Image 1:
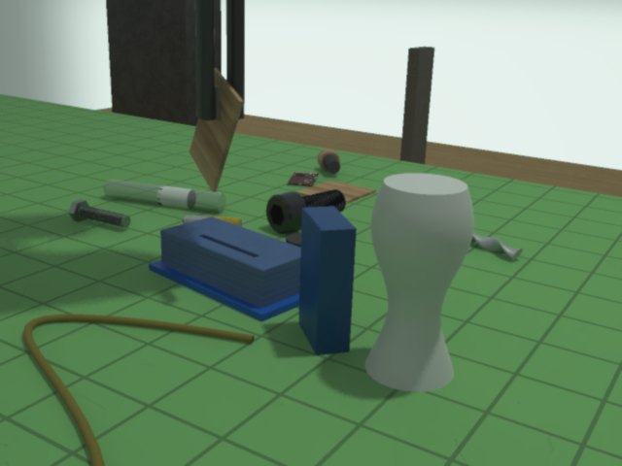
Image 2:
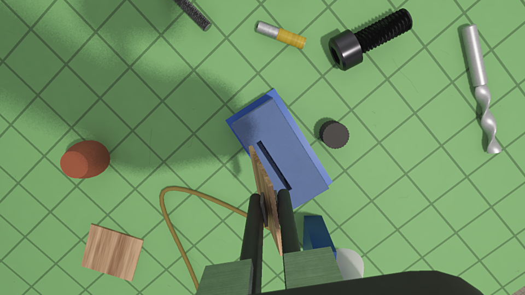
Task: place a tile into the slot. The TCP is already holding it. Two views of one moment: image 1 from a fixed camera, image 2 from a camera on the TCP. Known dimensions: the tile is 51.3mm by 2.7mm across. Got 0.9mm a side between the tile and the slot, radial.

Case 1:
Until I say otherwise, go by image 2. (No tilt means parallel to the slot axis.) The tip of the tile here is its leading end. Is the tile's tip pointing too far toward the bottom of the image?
No
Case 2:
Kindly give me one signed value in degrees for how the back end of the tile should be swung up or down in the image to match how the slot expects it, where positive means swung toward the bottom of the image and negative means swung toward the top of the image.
-11°
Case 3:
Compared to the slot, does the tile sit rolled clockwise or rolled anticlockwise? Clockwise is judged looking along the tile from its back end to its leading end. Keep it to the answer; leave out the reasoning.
Clockwise
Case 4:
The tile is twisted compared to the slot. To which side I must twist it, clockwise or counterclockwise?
Counterclockwise
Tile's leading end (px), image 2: [256, 176]
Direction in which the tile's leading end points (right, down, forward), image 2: [-0.23, -0.39, 0.89]
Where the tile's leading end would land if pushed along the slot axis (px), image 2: [258, 161]
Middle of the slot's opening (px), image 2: [274, 166]
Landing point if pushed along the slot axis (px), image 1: [203, 243]
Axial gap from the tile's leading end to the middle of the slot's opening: 45.9 mm
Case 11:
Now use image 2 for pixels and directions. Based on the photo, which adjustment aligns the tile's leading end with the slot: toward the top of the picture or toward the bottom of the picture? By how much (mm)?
4.9 mm down
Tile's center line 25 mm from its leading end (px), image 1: [213, 133]
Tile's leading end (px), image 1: [201, 171]
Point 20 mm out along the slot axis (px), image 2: [274, 172]
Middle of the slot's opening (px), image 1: [227, 244]
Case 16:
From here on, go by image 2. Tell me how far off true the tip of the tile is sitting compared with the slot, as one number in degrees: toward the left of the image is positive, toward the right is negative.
14°
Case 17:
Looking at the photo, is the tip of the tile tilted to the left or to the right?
To the left.
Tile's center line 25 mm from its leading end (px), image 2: [264, 194]
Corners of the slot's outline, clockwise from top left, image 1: [197, 235], [202, 233], [260, 255], [254, 257]
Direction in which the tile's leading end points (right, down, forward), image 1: [-0.32, 0.85, 0.42]
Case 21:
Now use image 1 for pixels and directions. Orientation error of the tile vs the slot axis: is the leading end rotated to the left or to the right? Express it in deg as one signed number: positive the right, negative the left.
-16
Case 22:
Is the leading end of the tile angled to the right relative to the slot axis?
No
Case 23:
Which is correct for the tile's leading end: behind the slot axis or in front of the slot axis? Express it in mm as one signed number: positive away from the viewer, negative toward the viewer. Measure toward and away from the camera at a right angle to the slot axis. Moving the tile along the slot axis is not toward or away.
+2.9
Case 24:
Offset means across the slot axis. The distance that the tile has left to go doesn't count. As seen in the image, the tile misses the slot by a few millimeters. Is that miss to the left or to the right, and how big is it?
To the left, 15.0 mm
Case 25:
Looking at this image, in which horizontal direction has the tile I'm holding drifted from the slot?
To the left.
